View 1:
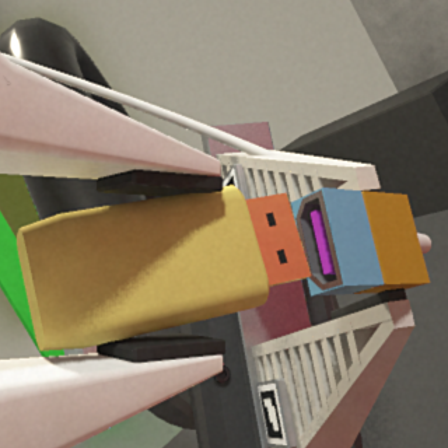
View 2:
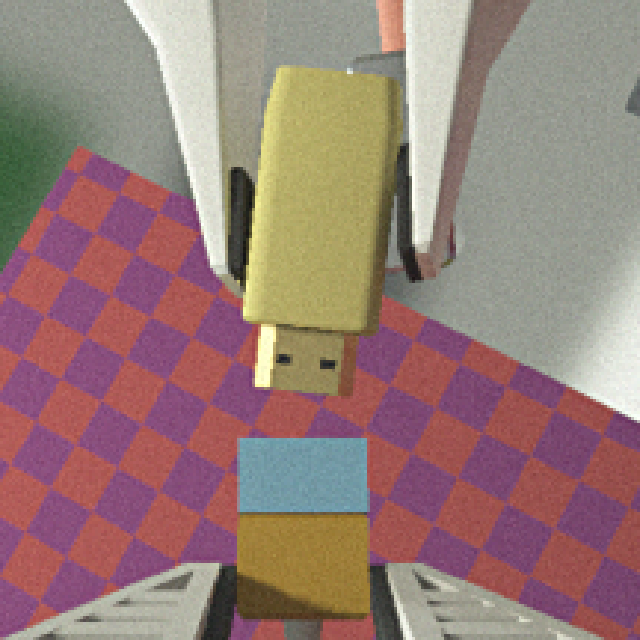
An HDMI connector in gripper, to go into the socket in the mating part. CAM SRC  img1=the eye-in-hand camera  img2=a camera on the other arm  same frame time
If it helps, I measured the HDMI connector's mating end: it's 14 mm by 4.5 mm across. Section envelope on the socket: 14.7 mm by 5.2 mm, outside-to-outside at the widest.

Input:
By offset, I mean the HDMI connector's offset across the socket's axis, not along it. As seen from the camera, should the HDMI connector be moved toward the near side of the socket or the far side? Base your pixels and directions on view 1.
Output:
far
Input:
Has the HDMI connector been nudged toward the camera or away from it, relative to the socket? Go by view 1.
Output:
Toward it
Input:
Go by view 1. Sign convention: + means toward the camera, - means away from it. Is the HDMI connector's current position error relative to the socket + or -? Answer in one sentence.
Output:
The error is +.
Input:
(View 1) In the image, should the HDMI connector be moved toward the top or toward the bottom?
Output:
Bottom
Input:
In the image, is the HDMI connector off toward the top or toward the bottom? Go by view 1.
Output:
Top
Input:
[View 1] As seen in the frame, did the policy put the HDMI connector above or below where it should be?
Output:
Above
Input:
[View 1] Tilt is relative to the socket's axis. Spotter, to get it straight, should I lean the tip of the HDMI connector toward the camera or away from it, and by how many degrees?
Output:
Away from the camera, 14°
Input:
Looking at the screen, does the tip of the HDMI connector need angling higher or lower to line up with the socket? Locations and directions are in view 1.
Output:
Lower
